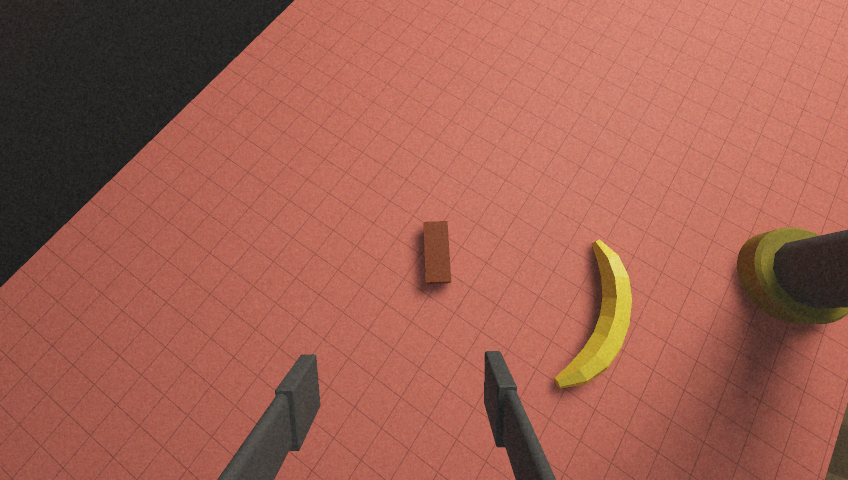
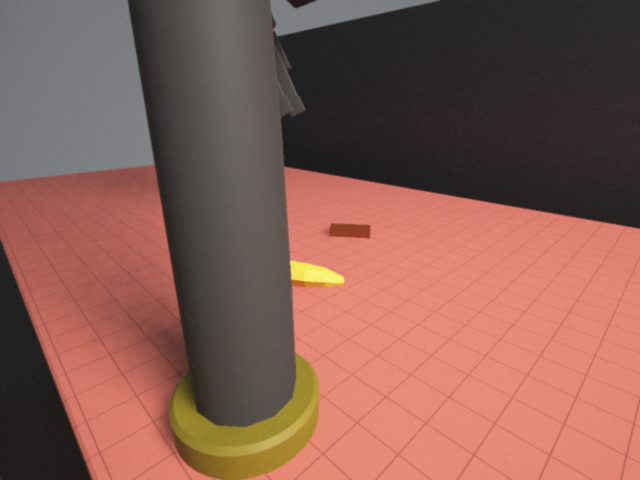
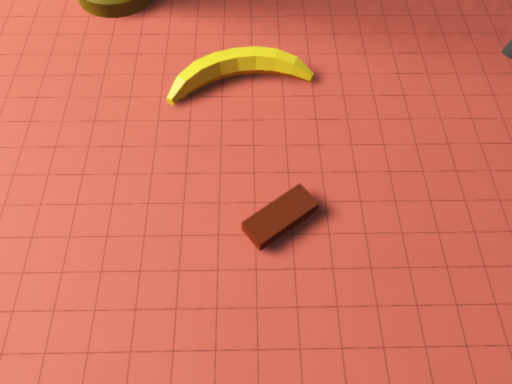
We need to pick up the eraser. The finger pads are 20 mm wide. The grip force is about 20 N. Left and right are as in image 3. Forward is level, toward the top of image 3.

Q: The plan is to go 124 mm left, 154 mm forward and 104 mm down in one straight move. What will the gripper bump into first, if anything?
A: Nothing
